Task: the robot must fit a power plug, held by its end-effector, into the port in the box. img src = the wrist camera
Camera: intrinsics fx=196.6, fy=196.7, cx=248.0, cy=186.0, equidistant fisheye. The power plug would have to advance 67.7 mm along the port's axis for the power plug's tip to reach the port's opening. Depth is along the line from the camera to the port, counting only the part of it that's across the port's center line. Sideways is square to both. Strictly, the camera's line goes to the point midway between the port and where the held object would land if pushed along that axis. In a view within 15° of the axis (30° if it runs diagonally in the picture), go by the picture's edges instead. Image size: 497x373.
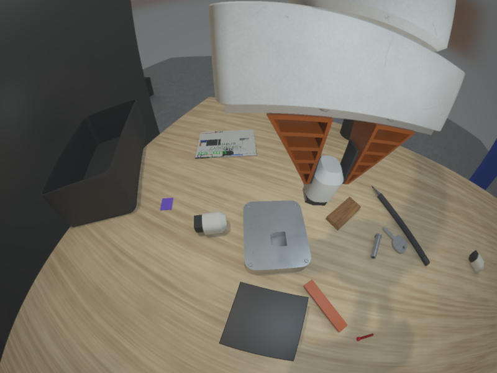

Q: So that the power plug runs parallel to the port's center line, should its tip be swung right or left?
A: Right

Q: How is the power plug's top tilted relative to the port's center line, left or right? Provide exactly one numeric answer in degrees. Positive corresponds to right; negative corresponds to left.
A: 5

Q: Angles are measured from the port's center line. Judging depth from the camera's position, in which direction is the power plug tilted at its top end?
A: Toward the camera's position

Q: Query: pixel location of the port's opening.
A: (278, 239)

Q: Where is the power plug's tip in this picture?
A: (313, 196)

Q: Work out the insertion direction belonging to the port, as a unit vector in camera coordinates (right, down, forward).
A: [0.00, 0.66, 0.75]

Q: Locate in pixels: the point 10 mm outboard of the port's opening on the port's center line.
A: (279, 234)

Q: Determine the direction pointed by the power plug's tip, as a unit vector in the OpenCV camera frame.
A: [-0.06, 0.59, 0.80]

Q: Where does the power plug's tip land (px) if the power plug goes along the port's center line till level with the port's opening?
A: (294, 239)
